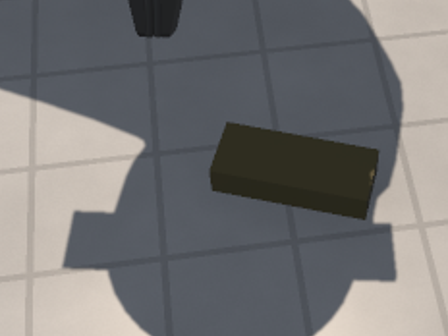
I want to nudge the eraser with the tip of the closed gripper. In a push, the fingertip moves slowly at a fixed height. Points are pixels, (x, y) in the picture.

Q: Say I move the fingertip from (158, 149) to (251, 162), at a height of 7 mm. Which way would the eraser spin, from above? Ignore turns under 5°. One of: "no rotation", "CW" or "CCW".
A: no rotation
